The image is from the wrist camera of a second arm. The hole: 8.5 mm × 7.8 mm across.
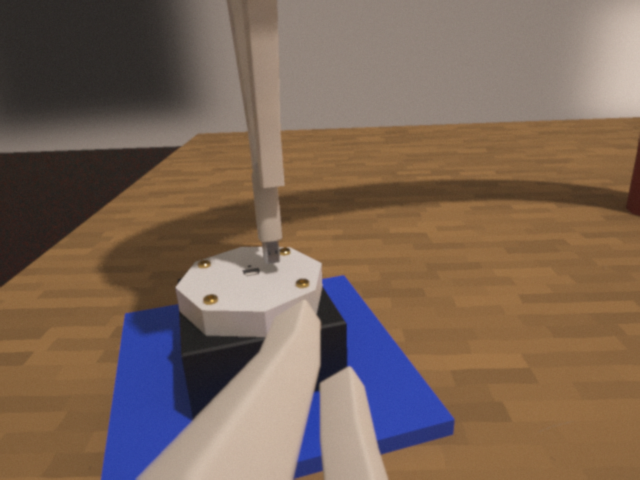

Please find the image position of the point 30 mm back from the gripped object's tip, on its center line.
[266, 203]
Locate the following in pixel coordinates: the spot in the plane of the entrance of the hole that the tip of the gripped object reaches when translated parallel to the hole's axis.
[273, 271]
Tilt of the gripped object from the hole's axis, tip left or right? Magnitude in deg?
right, 1°
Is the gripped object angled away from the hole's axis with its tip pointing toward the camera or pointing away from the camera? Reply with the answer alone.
toward
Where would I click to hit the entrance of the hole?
[251, 272]
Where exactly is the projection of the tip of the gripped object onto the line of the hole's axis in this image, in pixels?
[250, 262]
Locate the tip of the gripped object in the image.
[272, 261]
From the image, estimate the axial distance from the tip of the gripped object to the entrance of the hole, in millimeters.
6 mm
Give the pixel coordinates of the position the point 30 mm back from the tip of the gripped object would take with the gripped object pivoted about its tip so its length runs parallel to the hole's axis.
[267, 205]
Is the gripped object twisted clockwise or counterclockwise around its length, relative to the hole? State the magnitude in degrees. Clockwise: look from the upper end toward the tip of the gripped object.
Unclear from this view: probably between 11° clockwise and 19° counterclockwise. I'd look again from closer, or from another side.
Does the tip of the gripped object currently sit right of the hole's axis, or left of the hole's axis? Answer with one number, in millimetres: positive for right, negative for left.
11
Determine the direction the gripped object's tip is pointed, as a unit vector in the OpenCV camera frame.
[0.07, 0.96, 0.26]
